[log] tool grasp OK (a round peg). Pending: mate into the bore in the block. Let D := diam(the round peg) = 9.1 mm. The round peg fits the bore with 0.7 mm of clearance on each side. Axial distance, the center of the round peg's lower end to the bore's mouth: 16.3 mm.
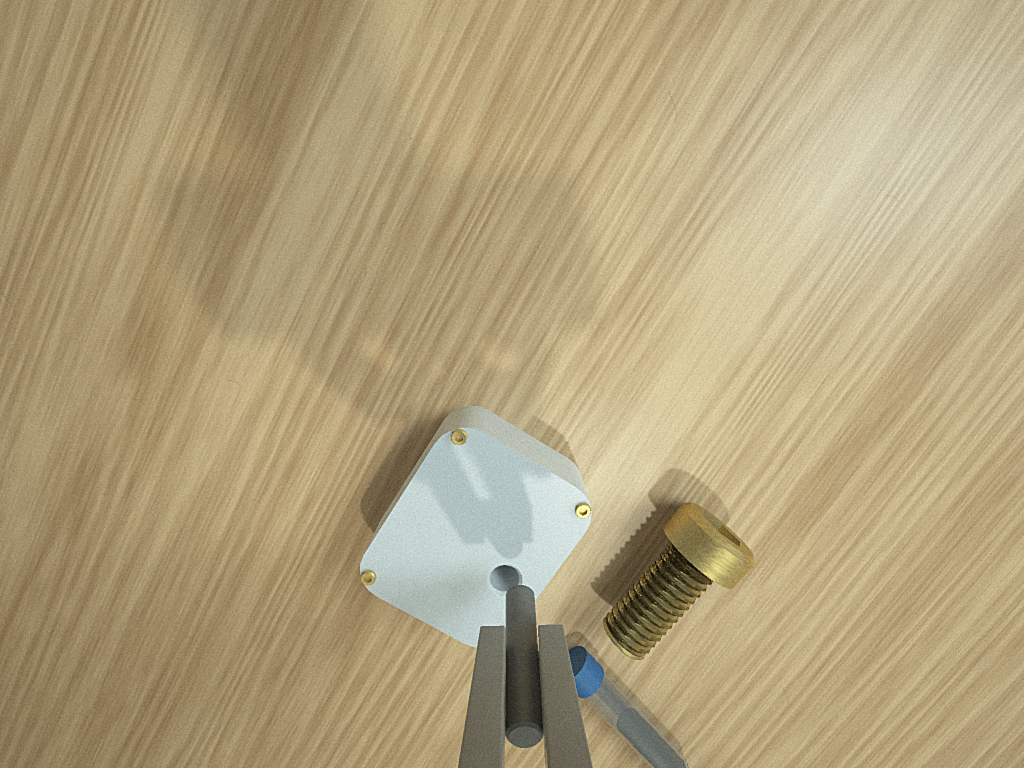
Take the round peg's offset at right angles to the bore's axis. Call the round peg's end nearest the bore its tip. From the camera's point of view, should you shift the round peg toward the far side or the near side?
The far side

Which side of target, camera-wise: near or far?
Near.

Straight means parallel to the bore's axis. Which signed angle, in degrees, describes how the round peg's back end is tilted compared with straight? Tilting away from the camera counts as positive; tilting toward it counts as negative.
+9°

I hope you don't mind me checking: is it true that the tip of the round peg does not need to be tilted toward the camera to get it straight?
Yes
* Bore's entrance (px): [504, 580]
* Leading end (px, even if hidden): [520, 594]
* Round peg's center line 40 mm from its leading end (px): [524, 715]
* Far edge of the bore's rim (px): [504, 593]
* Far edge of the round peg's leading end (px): [520, 603]
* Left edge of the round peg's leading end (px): [508, 594]
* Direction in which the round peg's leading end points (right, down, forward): [-0.01, -0.38, 0.92]
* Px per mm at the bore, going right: 2.9
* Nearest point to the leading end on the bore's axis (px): [503, 610]
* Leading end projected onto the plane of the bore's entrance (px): [519, 565]
